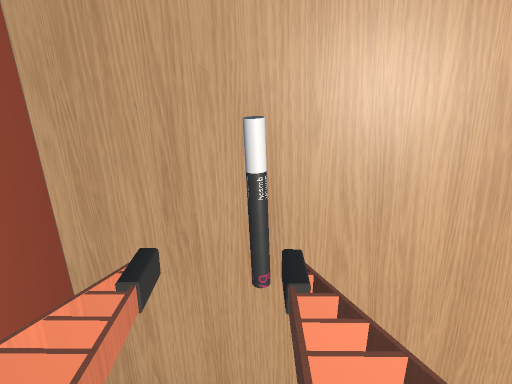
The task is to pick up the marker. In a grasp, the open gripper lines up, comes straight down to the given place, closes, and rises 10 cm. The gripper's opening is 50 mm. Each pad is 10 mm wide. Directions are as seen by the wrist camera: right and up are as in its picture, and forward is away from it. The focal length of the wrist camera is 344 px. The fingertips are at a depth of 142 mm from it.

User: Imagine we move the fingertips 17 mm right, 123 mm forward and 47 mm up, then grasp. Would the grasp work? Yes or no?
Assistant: Yes

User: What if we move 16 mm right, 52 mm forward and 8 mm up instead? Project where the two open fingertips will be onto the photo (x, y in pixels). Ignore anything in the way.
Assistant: (214, 229) and (303, 229)

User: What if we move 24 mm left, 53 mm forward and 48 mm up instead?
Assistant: (143, 157) and (232, 158)

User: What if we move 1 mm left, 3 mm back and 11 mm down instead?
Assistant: (154, 289) and (279, 291)

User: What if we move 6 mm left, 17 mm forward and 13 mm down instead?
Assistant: (156, 283) and (265, 284)
